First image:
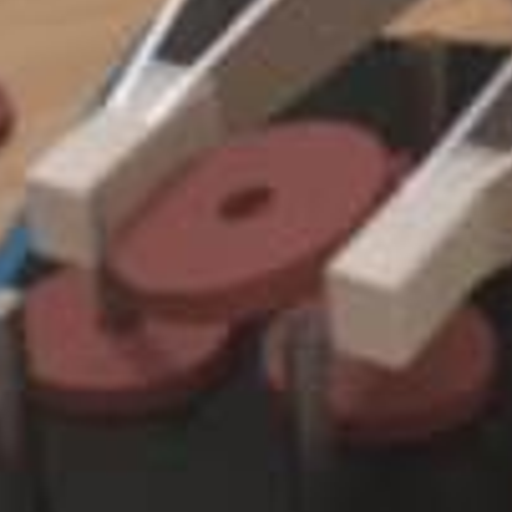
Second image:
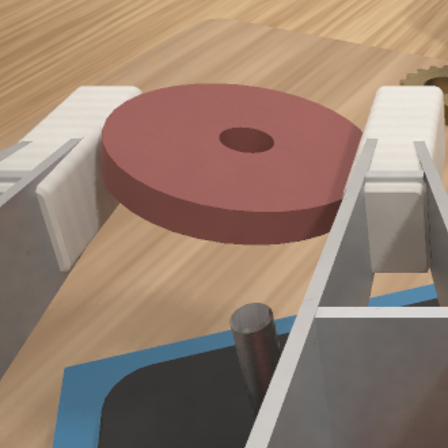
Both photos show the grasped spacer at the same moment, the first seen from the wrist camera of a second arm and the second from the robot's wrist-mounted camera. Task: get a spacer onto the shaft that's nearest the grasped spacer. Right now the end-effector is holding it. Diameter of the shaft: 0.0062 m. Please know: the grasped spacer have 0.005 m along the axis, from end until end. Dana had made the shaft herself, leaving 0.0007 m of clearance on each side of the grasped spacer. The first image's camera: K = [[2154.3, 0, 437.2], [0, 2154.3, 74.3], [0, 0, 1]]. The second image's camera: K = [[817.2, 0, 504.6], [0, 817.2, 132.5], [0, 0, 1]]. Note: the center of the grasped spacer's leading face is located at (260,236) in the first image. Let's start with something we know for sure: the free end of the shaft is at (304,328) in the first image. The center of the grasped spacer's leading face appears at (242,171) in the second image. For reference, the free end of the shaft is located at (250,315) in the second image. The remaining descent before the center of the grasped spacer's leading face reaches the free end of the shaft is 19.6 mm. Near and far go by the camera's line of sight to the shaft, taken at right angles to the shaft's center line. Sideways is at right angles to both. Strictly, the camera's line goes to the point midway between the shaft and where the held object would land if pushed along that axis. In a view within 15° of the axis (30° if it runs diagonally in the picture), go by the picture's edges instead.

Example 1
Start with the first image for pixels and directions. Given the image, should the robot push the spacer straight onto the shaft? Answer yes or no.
No. Swing the spacer's upper end 17° right and 2° closer to the camera, pivoting on its leading end. Move the spacer 4.9 mm right and 7.5 mm farther from the camera. Then push it straight on.
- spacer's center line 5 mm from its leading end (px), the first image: (247,204)
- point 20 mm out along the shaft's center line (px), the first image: (297,200)
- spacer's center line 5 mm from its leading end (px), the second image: (246,141)
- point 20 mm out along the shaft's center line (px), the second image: (225,207)
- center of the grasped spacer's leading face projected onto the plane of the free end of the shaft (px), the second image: (264,273)
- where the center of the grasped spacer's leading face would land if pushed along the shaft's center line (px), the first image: (268,363)
